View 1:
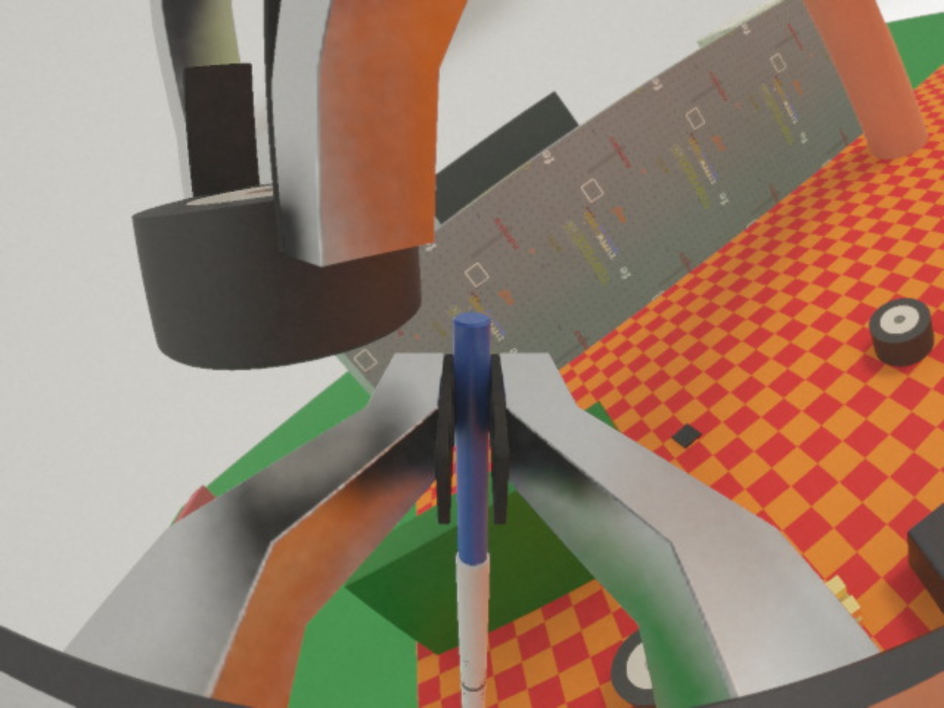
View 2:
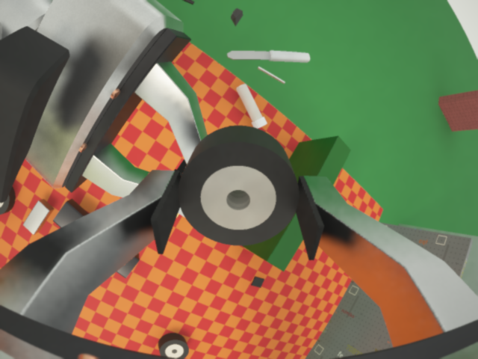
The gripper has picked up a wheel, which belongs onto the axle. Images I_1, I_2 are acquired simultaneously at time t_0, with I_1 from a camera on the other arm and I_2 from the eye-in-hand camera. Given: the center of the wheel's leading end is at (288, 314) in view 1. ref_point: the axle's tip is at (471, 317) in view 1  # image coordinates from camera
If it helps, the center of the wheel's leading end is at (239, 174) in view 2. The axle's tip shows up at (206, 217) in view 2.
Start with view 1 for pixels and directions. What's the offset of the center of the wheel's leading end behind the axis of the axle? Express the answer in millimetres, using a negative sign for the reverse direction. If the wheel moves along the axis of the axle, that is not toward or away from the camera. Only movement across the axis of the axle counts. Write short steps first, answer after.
View 1: leading end at (288, 314), axle at (471, 317)
View 2: leading end at (239, 174), axle at (206, 217)
Let g be the gap along the axis, d the offset away from view 1's camera, and s the offset to the right in view 1
s ≈ -29.5 mm
In view 1 it looks 0.9 mm out along the axis: 0.93 g + 0.35 d + 0.07 s = 0.9
In view 2 it looks 8.5 mm across the axis (right is positive): 0.95 d - 0.3 s = 8.5
Solving: g = 3.3 mm, d = -0.4 mm
Answer: -0.4
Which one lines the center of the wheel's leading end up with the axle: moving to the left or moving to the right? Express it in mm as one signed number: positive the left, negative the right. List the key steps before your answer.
Leading end at (288, 314), axle at (471, 317)
Gap along the axis ≈ 3.2 mm
Pushed straight on, it lands at (291, 333)
Its miss has a component of 183.2 px to the left
Scale that way ≈ 6.21 px/mm
Offset = 183.2 / 6.21 = 29.5 mm
Answer: -29.5
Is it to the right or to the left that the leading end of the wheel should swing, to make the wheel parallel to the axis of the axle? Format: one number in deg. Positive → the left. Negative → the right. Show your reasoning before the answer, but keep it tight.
Leading end at (288, 314)
10 mm back along its center line: (279, 252)
If it were straight, that would be at (280, 253)
The difference has a component of 1.0 px to the left
At about 6.34 px/mm, that's 1.0 / 6.34 = 0.2 mm
Its back end leans asin(0.2 / 10) = 1° that way, so its leading end points to the right
Answer: 1
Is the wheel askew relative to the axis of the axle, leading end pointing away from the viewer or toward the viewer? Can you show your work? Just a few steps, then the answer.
If it were straight, the wheel would be seen about 71° from end-on
It's seen about 73° from end-on
Its back end leans 73 - 71 = 2° away from the viewer, so its leading end points toward the viewer
Answer: Toward
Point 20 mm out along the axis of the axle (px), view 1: (471, 195)
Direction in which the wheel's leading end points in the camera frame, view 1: [0.03, 0.92, 0.40]
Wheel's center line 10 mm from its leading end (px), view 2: (238, 186)
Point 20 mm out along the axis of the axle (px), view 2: (199, 245)
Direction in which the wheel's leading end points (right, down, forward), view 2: [0.02, -0.47, 0.88]
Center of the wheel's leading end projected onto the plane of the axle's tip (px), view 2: (239, 171)
